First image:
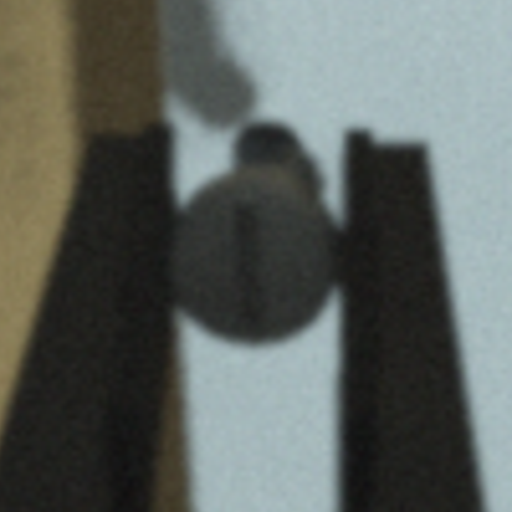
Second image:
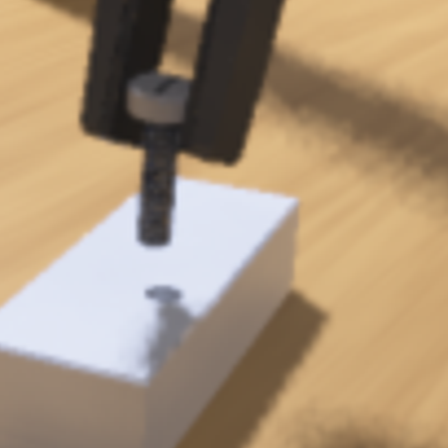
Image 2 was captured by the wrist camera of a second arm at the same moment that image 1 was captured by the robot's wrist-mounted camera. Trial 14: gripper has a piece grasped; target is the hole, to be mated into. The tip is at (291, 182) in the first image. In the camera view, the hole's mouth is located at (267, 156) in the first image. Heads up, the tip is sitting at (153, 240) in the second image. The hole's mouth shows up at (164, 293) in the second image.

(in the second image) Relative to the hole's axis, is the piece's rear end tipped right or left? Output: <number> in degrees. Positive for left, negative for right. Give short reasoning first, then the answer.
Tip at (153, 240)
20 mm back along its center line: (162, 127)
If it were straight, that would be at (157, 123)
The difference has a component of 5.5 px right
At about 6.41 px/mm, that's 5.5 / 6.41 = 0.9 mm
Its rear end leans asin(0.9 / 20) = 3° that way, so its tip points left
=> -3

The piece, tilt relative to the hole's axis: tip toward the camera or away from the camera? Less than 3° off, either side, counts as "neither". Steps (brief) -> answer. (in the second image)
If it were straight, the piece would be seen about 66° from end-on
It's seen about 61° from end-on
Its rear end leans 66 - 61 = 5° toward the camera, so its tip points away from the camera
=> Away

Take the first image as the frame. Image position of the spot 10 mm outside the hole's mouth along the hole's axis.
(262, 187)

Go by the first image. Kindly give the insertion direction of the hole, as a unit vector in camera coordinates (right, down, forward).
[0.01, -0.08, 1.00]

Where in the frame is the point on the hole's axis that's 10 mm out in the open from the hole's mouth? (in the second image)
(166, 238)

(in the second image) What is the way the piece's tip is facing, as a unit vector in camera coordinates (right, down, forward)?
[-0.02, 0.88, 0.47]

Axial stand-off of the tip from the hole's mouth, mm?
9.3 mm

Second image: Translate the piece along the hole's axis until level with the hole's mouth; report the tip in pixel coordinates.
(151, 291)

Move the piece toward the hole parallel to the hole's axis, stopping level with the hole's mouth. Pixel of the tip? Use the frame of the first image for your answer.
(293, 153)
